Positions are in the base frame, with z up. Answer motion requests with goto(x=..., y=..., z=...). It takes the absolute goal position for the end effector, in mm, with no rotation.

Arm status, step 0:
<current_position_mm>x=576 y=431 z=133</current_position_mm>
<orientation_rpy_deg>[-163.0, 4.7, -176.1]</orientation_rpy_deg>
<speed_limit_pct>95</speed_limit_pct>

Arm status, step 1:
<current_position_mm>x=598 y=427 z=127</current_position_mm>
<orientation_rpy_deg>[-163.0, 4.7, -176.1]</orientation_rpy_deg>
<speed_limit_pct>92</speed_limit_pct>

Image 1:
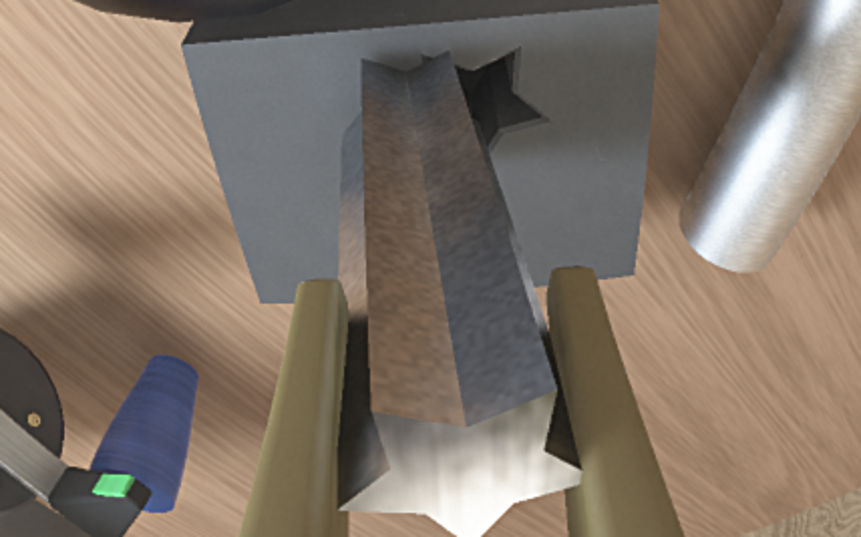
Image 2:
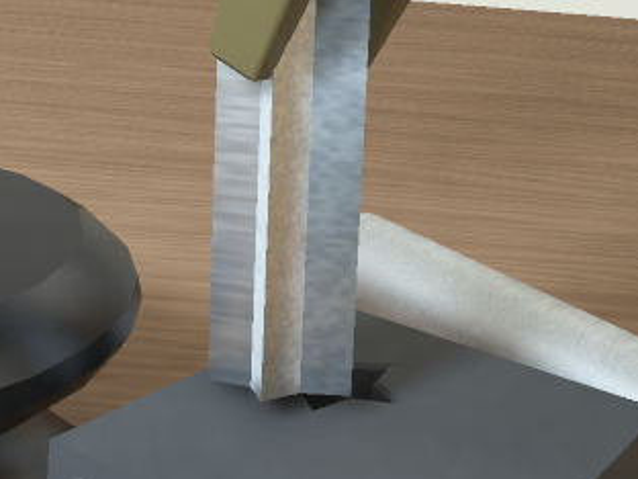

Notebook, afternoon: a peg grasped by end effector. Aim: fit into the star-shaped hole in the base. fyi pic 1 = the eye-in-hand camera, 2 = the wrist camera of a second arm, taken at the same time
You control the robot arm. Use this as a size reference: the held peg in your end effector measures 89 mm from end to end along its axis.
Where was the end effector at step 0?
x=576 y=431 z=133
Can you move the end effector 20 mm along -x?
goto(x=578, y=427, z=127)
